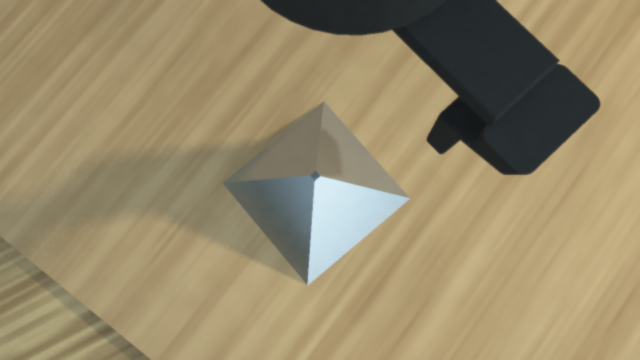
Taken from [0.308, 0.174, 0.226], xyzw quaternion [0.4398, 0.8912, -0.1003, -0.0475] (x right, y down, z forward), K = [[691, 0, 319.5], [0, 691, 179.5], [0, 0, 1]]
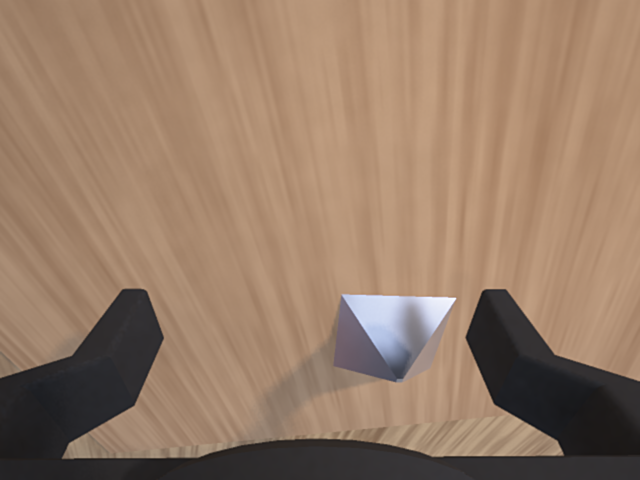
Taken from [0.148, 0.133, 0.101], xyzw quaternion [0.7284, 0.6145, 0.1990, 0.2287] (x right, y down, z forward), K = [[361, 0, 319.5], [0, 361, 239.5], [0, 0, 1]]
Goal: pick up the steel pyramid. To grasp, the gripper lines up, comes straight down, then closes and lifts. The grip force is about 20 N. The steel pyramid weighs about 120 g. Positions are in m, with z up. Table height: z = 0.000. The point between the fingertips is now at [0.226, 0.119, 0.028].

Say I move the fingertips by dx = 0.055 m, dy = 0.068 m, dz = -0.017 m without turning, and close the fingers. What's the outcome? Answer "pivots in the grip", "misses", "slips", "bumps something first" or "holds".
bumps something first
